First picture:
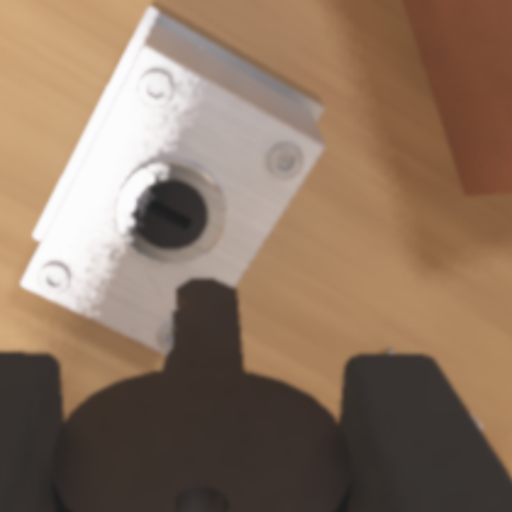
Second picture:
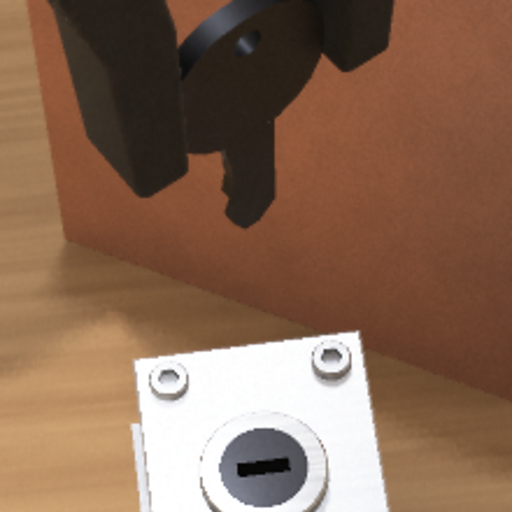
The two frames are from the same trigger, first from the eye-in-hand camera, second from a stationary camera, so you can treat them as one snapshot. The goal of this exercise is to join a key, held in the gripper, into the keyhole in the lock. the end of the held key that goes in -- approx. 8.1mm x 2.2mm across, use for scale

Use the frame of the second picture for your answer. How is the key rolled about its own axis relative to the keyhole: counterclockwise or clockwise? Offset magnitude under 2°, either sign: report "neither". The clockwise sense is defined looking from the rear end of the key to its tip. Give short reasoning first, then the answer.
Across its tip, its midline runs from (240, 224) to (254, 215)
Matched to the keyhole, that would run from (239, 220) to (256, 218)
So it's rolled about 29° counterclockwise
=> Counterclockwise

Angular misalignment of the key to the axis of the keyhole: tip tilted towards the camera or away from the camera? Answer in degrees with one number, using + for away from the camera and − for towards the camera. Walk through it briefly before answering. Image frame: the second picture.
Tip at (247, 219)
30 mm back along its center line: (241, 85)
If it were straight, that would be at (240, 89)
The difference has a component of 4.2 px away from the camera
At about 6.59 px/mm, that's 4.2 / 6.59 = 0.6 mm
Its rear end leans asin(0.6 / 30) = 1° that way, so its tip points towards the camera
=> -1

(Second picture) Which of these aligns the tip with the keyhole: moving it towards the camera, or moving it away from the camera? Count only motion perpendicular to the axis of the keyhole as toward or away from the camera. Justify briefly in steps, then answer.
The second picture: tip at (247, 219), keyhole at (263, 467)
The first picture: tip at (202, 286), keyhole at (170, 215)
Let g be the gap along the axis, d the offset away from the second picture's camera, and s the offset to the right in the second picture
s ≈ -0.3 mm
In the second picture it looks 34.3 mm out along the axis: 0.44 g + 0.9 d = 34.3
In the first picture it looks 7.7 mm out along the axis: 0.36 g - 0.85 d + 0.38 s = 7.7
Solving: g = 51.8 mm, d = 12.8 mm
=> Towards

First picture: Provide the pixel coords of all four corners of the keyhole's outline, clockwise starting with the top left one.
(153, 199), (193, 220), (186, 230), (147, 210)

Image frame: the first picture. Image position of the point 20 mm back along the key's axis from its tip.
(201, 376)

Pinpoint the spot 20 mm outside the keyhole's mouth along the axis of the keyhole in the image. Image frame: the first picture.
(163, 259)

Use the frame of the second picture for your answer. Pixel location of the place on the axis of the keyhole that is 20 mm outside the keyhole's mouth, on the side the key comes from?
(260, 408)

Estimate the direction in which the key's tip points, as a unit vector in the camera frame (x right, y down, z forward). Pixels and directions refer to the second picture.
[0.08, 0.42, 0.90]

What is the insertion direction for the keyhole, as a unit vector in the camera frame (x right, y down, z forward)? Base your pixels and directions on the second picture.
[0.09, 0.40, 0.91]

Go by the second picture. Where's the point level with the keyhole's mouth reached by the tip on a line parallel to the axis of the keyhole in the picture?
(257, 395)

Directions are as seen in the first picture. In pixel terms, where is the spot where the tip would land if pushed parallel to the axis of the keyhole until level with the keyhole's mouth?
(207, 157)

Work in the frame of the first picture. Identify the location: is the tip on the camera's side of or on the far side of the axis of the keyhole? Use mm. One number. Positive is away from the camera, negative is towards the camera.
-11.6

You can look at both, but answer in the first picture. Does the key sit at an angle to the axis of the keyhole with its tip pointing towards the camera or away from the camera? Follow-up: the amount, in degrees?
1° away
